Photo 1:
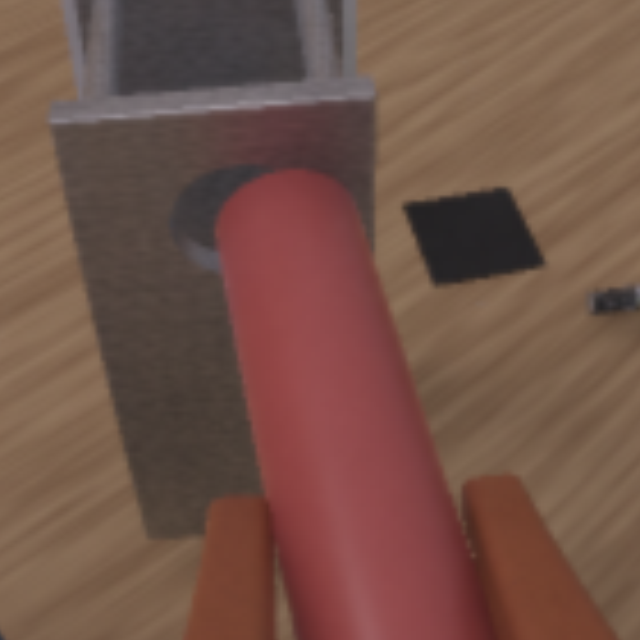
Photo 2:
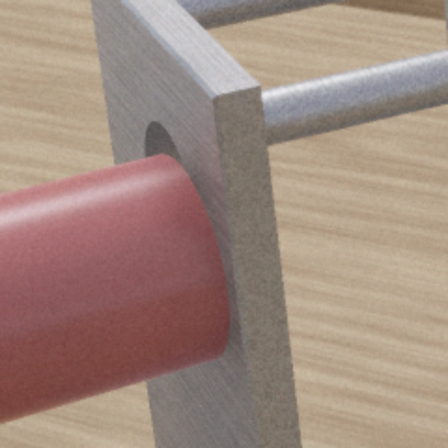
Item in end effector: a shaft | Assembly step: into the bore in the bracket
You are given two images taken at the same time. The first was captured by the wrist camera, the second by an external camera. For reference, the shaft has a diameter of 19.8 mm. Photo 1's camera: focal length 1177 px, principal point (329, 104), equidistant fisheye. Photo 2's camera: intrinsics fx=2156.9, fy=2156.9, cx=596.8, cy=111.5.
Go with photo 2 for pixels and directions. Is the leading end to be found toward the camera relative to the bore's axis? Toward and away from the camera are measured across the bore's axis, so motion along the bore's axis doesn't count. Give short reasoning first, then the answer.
Photo 2: leading end at (186, 257), bore at (177, 225)
Photo 1: leading end at (287, 226), bore at (243, 221)
Let g be the gap along the axis, d the offset away from photo 2's camera, and s the offset downward in photo 2
s ≈ 3.2 mm
In photo 2 it looks -0.1 mm out along the axis: 0.98 g + 0.22 d = -0.1
In photo 1 it looks 5.9 mm across the axis (right is positive): -0.89 d + 0.45 s = 5.9
Solving: g = 1.0 mm, d = -5.0 mm
So: Yes

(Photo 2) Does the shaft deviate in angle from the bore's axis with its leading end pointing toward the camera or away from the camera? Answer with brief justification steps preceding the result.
Leading end at (186, 257)
10 mm back along its center line: (82, 285)
If it were straight, that would be at (80, 284)
The difference has a component of 1.7 px toward the camera
At about 1.92 px/mm, that's 1.7 / 1.92 = 0.9 mm
Its rear end leans asin(0.9 / 10) = 5° that way, so its leading end points away from the camera
So: Away

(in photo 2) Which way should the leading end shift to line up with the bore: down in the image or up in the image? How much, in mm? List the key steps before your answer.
Leading end at (186, 257), bore at (177, 225)
Gap along the axis ≈ 1.0 mm
Pushed straight in, it lands at (196, 254)
Its miss has a component of 33.6 px down in the image
Scale that way ≈ 10.61 px/mm
Offset = 33.6 / 10.61 = 3.2 mm
So: Up, 3.2 mm

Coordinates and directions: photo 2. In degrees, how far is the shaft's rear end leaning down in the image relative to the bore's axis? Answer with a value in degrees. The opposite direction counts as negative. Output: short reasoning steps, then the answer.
Leading end at (186, 257)
10 mm back along its center line: (82, 285)
If it were straight, that would be at (80, 284)
The difference has a component of 2.1 px down in the image
At about 11.0 px/mm, that's 2.1 / 11.0 = 0.2 mm
Its rear end leans asin(0.2 / 10) = 1° that way, so its leading end points up in the image
So: 1
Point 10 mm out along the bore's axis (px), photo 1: (247, 272)
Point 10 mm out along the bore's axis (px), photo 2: (73, 250)
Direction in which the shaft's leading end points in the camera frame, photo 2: [0.85, -0.23, 0.48]
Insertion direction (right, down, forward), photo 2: [0.89, -0.22, 0.40]
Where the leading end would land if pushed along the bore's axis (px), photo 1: (286, 221)
